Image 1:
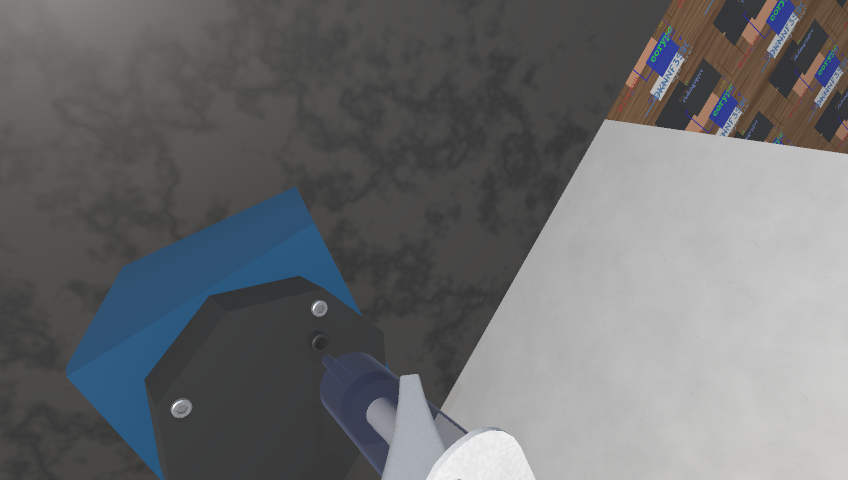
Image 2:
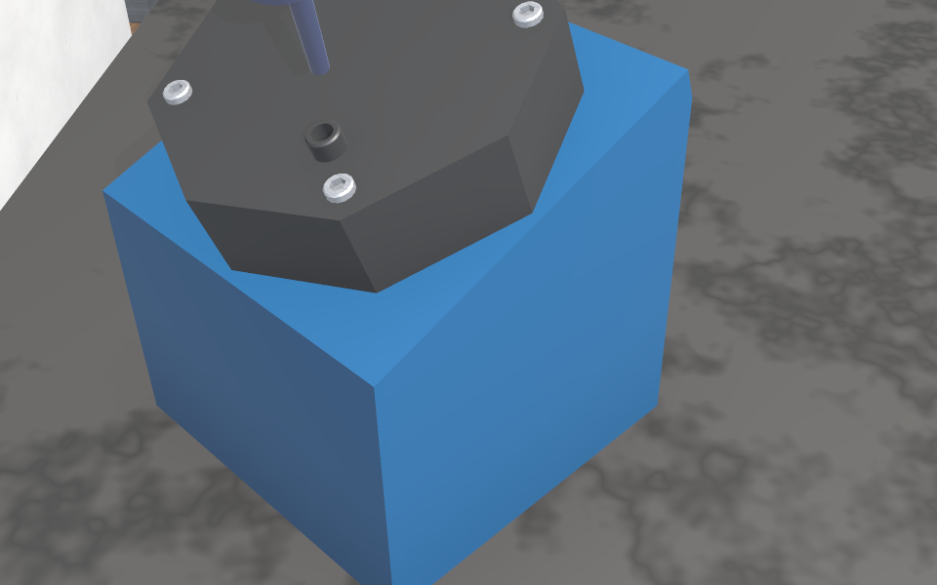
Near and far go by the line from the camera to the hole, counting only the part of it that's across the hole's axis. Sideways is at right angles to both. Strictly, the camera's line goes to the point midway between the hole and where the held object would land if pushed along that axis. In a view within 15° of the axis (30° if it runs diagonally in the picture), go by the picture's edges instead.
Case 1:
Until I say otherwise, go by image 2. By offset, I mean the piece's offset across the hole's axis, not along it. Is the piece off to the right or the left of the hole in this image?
The right
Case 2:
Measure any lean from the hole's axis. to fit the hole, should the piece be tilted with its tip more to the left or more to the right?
right
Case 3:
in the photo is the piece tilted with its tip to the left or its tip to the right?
left
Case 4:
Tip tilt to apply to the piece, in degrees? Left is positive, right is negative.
-7°
